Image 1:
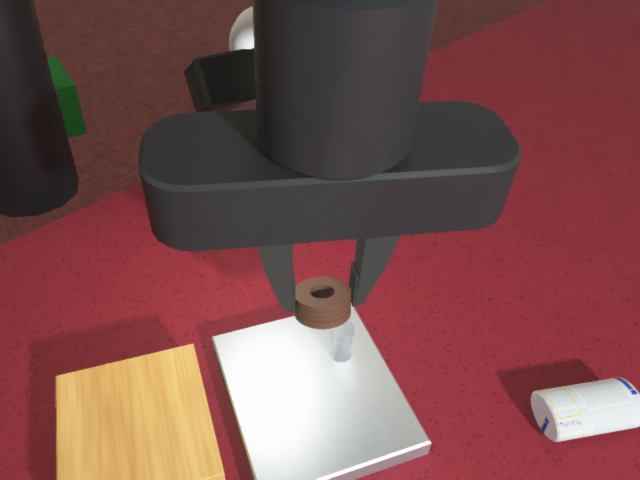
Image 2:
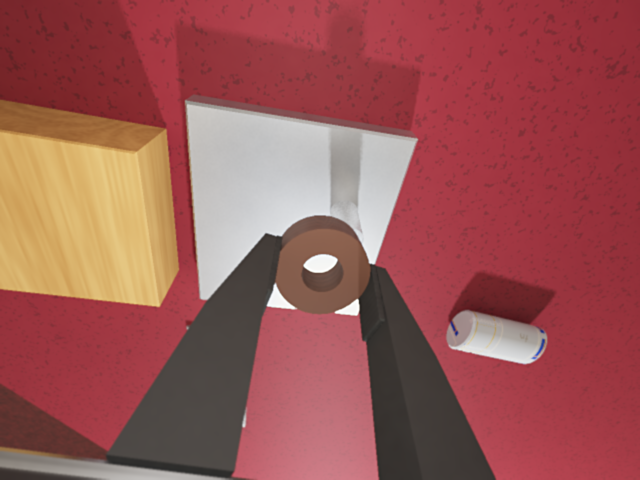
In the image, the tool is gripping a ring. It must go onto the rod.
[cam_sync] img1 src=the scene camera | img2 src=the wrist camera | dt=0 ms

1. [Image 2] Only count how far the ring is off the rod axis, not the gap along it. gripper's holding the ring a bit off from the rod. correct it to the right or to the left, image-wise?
to the right

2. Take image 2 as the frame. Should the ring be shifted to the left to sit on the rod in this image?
No

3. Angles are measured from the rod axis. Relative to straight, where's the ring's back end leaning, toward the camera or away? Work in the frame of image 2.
It's leaning toward the camera.

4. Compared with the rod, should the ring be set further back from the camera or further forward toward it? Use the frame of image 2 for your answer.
Further back

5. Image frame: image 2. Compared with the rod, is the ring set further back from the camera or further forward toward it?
Further forward

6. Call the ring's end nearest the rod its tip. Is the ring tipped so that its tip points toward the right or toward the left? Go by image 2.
Its tip points toward the left.

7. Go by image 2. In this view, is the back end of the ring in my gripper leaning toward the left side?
No
